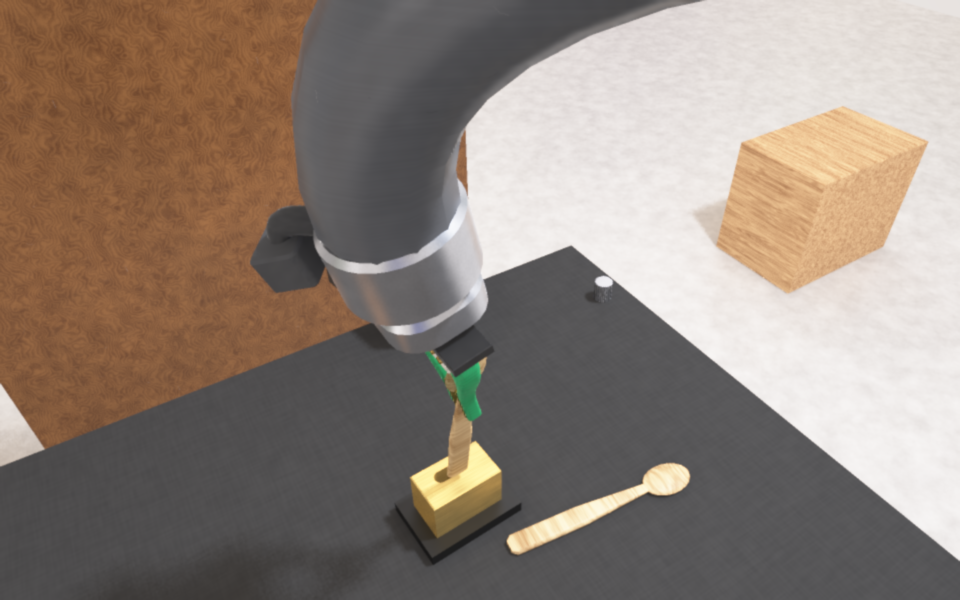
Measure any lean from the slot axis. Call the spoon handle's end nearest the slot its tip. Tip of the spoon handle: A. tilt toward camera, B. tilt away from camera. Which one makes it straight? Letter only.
A

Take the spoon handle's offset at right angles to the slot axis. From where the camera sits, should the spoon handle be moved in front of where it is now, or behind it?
behind

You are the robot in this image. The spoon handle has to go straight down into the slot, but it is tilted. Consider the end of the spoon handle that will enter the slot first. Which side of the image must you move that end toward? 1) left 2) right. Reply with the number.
2

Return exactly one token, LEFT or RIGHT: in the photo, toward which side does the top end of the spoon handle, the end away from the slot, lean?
RIGHT

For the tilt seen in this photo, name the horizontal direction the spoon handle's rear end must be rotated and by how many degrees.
Left, 3°

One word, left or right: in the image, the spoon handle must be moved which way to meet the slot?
left

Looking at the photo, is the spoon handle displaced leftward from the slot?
No

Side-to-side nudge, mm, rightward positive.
-7.8 mm
